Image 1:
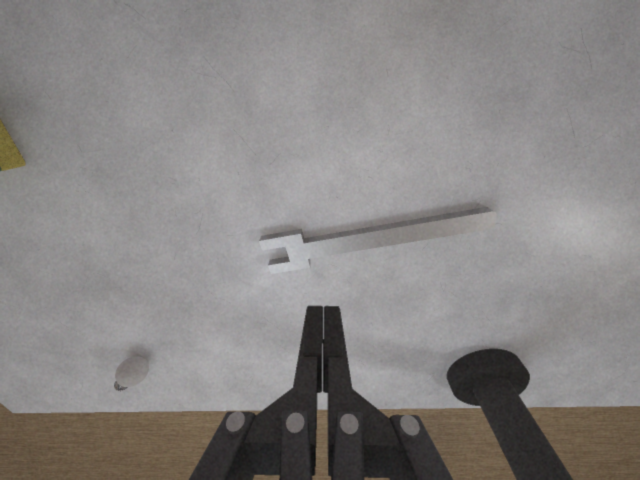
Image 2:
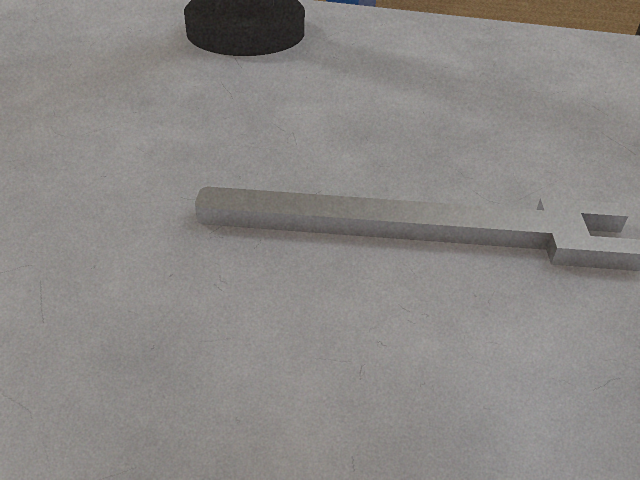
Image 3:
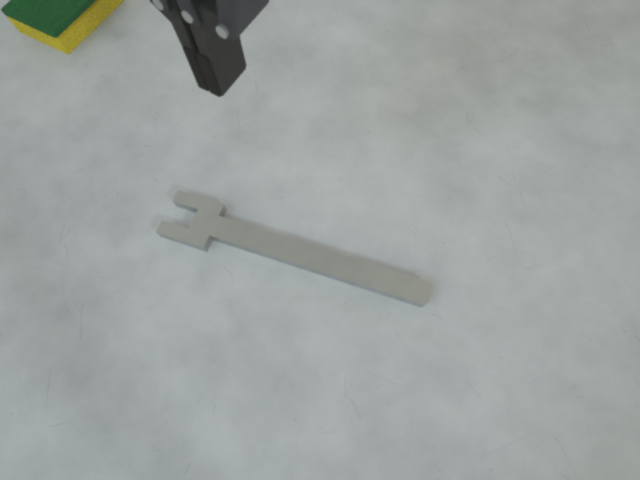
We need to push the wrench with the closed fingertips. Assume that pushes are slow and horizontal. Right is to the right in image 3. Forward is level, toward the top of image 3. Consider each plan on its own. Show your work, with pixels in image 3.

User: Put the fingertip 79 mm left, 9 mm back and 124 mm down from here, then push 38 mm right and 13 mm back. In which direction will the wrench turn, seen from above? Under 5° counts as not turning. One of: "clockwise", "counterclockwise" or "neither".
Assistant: Center of mass: (281, 249)
Path: (158, 208) to (206, 223)
Looking along the push, its line passes 1 mm left of the center of mass.
That leaves almost no lever to turn it.
Answer: neither

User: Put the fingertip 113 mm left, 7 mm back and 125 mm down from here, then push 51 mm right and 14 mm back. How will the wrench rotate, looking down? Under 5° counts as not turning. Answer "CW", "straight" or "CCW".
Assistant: Center of mass: (281, 249)
Path: (114, 207) to (178, 223)
The line of the push goes through the center of mass.
That leaves almost no lever to turn it.
Answer: straight

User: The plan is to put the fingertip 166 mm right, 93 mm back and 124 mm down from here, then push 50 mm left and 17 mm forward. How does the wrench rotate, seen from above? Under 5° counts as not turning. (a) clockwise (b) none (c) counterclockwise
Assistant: Center of mass: (281, 249)
Path: (498, 318) to (423, 294)
The line of the push goes through the center of mass.
That leaves almost no lever to turn it.
Answer: b

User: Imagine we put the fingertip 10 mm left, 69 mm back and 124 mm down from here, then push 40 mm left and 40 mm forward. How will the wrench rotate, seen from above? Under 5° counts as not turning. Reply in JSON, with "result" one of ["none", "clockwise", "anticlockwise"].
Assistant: Center of mass: (281, 249)
Path: (242, 285) to (192, 232)
Looking along the push, its line passes 38 mm left of the center of mass.
Pushing on the left turns it clockwise.
Answer: {"result": "clockwise"}

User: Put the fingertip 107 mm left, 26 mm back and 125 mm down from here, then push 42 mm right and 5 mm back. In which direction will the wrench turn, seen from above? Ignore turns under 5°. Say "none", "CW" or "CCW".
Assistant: Center of mass: (281, 249)
Path: (119, 229) to (174, 235)
Looking along the push, its line passes 1 mm left of the center of mass.
That leaves almost no lever to turn it.
Answer: none

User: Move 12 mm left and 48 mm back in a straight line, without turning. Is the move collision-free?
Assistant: Path of the gripper's tip: (222, 76) to (185, 163)
Height above the table: 129 mm to 129 mm
Nothing is in the way.
Answer: Yes

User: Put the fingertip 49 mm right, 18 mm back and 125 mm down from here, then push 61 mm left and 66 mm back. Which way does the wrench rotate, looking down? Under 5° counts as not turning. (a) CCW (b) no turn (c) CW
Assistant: Center of mass: (281, 249)
Path: (326, 220) to (239, 307)
Looking along the push, its line passes 8 mm left of the center of mass.
Pushing on the left turns it clockwise.
Answer: c

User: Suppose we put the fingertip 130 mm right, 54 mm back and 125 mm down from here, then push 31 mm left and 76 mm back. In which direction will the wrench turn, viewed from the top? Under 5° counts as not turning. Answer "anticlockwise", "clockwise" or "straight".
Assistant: Center of mass: (281, 249)
Path: (438, 265) to (403, 378)
Looking along the push, its line passes 110 mm left of the center of mass.
Pushing on the left turns it clockwise.
Answer: clockwise
